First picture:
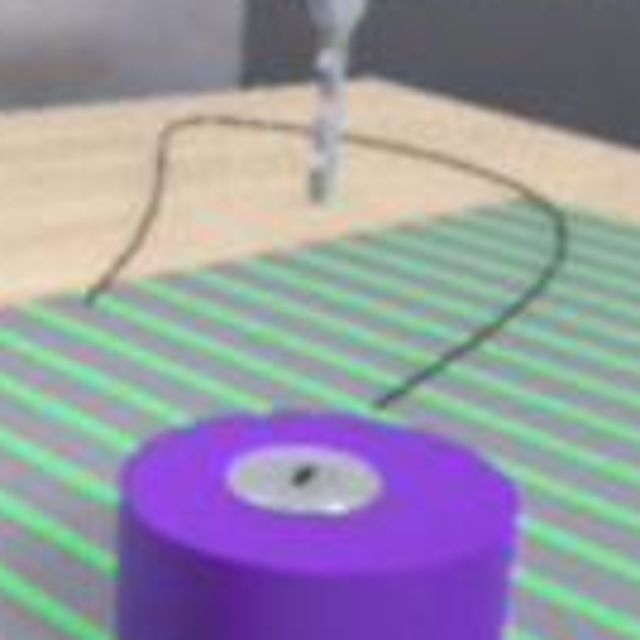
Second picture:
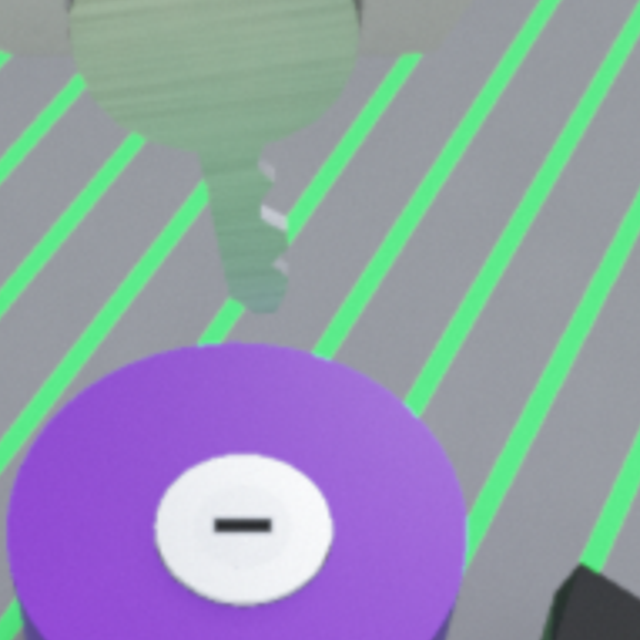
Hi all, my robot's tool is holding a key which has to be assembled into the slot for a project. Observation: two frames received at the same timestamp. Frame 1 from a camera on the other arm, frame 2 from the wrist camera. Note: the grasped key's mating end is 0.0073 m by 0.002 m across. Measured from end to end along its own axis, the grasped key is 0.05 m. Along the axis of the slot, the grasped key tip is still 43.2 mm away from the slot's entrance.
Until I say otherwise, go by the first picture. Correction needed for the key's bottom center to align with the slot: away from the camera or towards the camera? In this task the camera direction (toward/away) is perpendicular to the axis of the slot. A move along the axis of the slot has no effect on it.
Away
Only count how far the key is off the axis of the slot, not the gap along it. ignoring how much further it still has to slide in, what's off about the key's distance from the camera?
it's too close
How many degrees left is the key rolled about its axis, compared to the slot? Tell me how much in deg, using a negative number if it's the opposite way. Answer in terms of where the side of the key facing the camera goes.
0
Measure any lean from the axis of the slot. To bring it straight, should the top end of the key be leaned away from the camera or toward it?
Lean it 9 degrees toward the camera.
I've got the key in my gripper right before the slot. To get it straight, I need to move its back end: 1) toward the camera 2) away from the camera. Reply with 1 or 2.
1
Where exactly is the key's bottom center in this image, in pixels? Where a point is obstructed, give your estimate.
(318, 204)
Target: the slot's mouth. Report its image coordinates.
(303, 476)
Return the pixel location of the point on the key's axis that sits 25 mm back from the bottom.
(335, 24)
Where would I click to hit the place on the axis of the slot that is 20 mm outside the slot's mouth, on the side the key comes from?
(312, 353)
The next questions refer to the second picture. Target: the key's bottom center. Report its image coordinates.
(266, 306)
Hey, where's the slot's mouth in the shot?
(243, 525)
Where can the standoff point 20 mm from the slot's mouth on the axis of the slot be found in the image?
(245, 434)
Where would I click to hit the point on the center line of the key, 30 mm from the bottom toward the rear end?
(226, 94)
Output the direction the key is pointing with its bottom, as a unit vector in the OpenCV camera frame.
[0.16, 0.55, 0.82]
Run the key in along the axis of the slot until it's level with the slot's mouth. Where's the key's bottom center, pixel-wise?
(257, 526)
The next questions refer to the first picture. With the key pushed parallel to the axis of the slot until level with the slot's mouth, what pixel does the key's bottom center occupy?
(299, 480)
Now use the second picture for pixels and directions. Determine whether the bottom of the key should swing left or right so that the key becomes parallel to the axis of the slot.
Left
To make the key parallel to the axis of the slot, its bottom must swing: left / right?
Left
